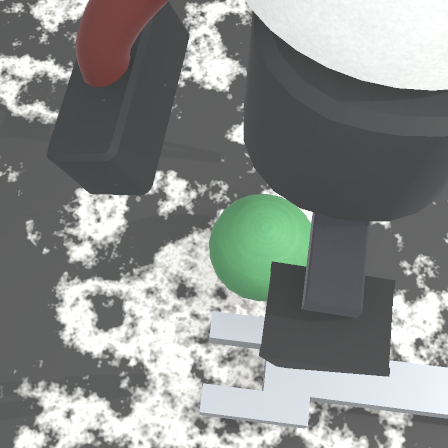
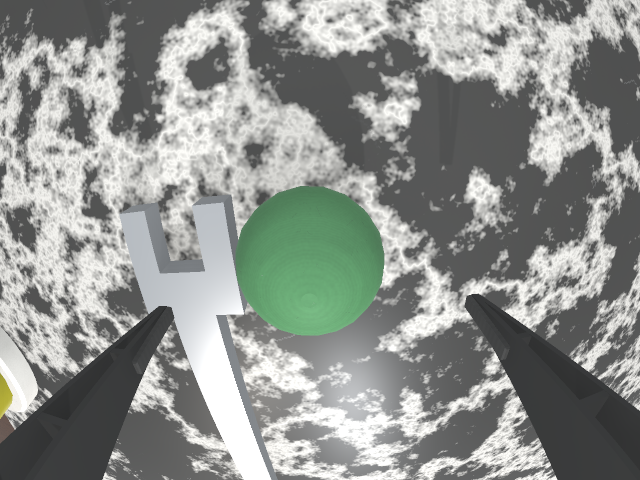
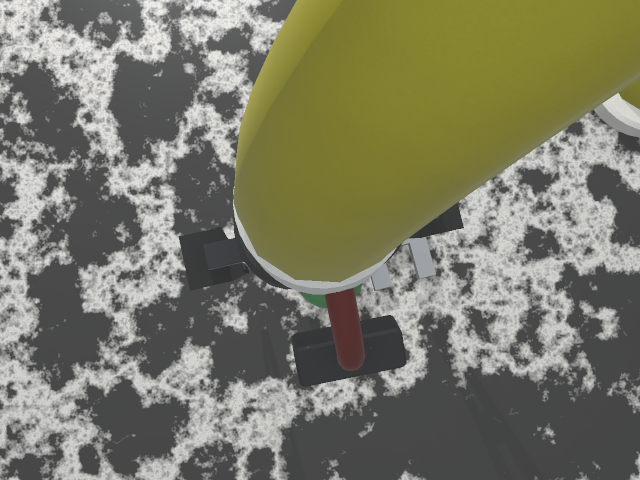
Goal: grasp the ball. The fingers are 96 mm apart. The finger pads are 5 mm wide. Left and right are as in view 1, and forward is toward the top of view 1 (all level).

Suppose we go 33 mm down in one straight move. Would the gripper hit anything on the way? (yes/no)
yes
